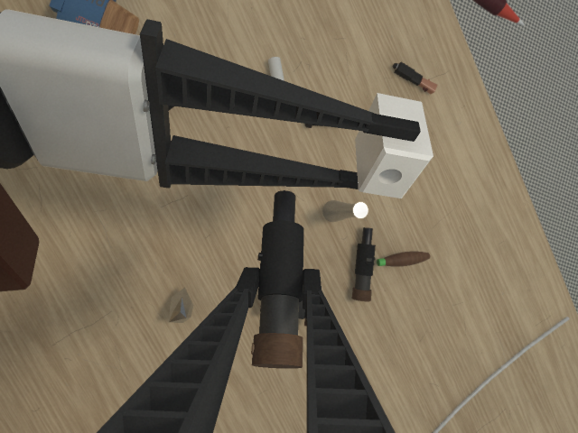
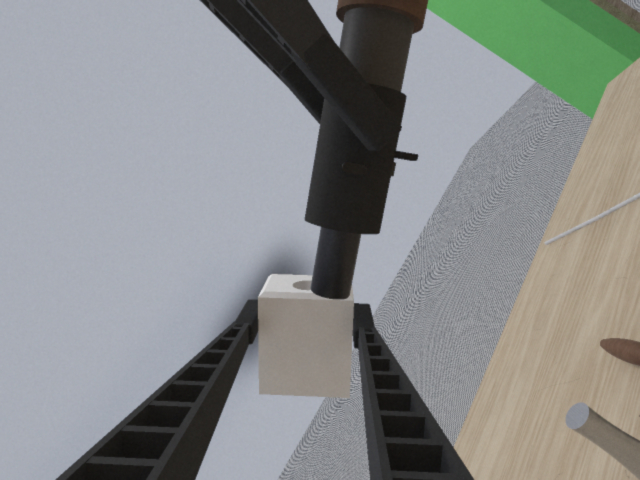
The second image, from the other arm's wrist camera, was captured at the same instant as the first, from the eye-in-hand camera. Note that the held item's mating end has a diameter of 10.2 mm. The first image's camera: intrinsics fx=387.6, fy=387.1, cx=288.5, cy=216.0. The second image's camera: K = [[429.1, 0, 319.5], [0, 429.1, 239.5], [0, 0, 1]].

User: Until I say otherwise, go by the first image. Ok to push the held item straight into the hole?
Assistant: Not yet. Swing the held item's tail end 9 degrees to the near side, pivoting on its tip. Shift the held item 50.8 mm right and 7.6 mm to the far side. Then push it straight in.
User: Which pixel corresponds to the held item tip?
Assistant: [284, 195]
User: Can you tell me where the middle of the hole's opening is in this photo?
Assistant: [390, 176]
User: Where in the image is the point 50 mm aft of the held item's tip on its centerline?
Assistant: [280, 300]
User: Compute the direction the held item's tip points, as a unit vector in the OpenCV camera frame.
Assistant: [0.04, -0.90, 0.43]
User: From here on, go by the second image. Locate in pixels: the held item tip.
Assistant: [329, 292]
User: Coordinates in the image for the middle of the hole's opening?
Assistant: [307, 285]
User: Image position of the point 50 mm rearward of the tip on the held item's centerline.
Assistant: [366, 89]
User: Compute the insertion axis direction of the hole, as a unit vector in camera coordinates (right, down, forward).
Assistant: [-0.02, 0.98, 0.22]
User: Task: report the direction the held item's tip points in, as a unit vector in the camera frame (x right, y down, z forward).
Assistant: [-0.17, 0.97, 0.18]
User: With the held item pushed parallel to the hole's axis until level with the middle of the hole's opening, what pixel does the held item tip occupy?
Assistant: [328, 348]
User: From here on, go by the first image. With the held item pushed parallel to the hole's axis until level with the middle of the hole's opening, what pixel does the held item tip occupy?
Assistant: [286, 171]
